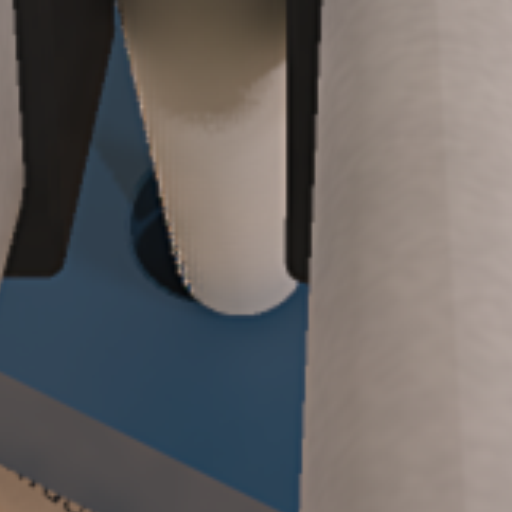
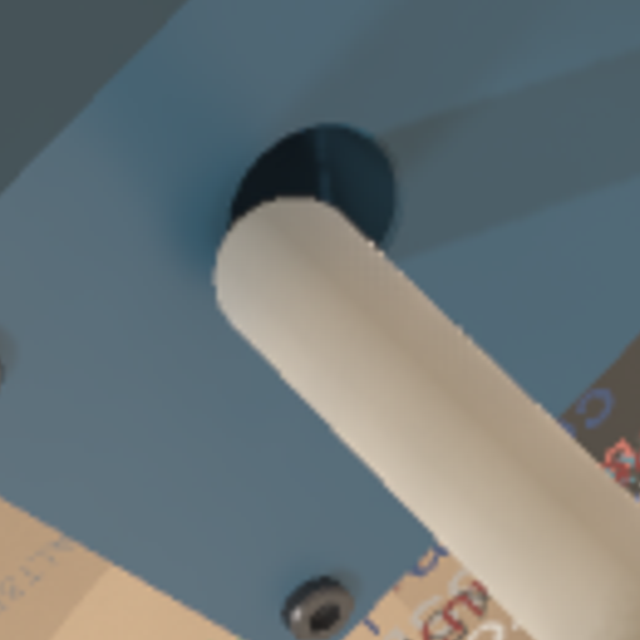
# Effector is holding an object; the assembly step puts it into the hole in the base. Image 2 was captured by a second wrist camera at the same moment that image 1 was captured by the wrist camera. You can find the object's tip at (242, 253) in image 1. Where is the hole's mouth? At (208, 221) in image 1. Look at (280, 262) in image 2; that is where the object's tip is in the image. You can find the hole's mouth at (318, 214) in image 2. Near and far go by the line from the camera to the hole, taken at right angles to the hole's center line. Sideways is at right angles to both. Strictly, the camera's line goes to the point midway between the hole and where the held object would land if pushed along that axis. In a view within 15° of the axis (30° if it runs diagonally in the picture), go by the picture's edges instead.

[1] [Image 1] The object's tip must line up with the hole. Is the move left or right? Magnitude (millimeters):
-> Left, 2.3 mm
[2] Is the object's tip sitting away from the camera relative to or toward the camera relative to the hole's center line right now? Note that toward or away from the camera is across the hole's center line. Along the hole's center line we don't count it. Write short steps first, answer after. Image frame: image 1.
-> Image 1: tip at (242, 253), hole at (208, 221)
Image 2: tip at (280, 262), hole at (318, 214)
Let g be the gap along the axis, d the offset away from image 1's camera, and s the offset to the right in image 1
s ≈ 2.3 mm
In image 1 it looks -2.9 mm out along the axis: 0.3 g + 0.95 d - 0.02 s = -2.9
In image 2 it looks 0.3 mm out along the axis: 0.68 g + 0.6 d + 0.43 s = 0.3
Solving: g = 2.3 mm, d = -3.7 mm
So: Toward
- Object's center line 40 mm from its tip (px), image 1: (218, 64)
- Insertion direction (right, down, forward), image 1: [-0.01, 0.42, 0.91]
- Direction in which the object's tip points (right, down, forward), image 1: [-0.01, 0.42, 0.91]
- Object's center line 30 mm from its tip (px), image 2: (539, 523)
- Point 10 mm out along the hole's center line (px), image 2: (399, 294)
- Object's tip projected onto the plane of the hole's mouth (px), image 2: (261, 243)
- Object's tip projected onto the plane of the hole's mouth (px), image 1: (243, 262)
